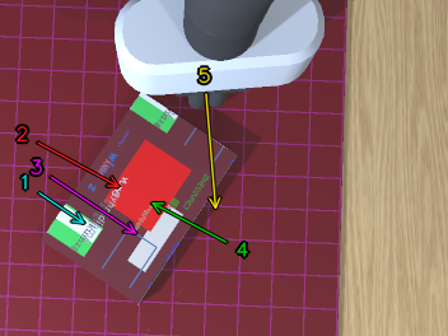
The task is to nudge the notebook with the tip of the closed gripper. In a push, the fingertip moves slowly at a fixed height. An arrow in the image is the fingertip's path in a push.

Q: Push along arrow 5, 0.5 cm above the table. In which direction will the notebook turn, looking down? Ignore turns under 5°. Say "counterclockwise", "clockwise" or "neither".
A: clockwise
